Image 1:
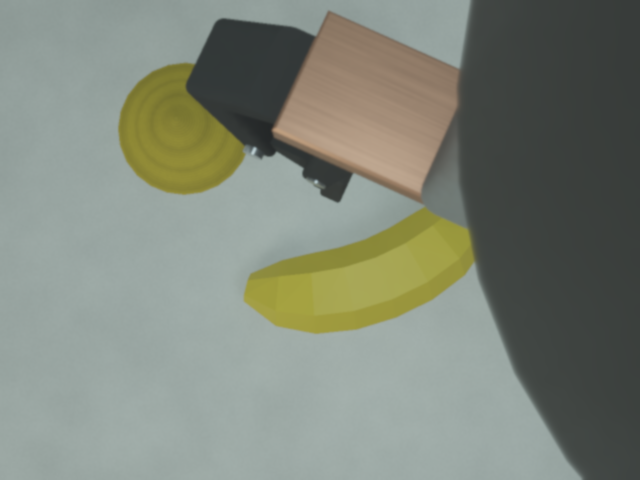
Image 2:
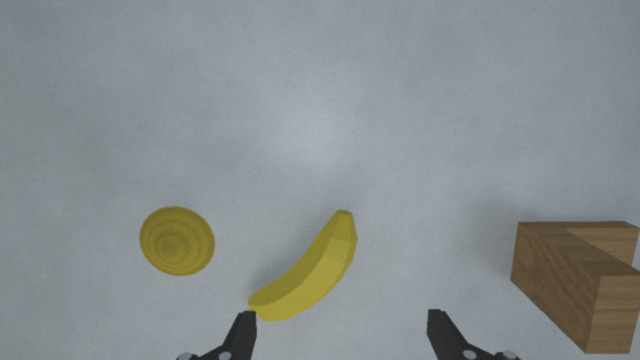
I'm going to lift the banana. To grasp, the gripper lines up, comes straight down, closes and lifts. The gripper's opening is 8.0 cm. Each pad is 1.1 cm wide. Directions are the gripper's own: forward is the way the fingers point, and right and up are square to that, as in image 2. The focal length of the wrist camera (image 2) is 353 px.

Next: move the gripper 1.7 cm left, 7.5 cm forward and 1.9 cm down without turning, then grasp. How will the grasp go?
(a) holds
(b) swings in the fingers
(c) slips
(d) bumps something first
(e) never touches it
a

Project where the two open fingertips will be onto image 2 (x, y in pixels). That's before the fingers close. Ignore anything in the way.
[252, 278] and [368, 277]

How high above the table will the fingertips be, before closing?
0.8 cm

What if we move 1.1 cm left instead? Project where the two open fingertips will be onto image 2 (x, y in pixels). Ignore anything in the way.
[233, 323] and [404, 321]

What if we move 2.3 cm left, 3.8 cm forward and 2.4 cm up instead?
[224, 242] and [368, 241]

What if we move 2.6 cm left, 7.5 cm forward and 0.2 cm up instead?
[237, 250] and [356, 249]

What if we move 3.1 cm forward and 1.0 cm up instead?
[265, 271] and [411, 270]
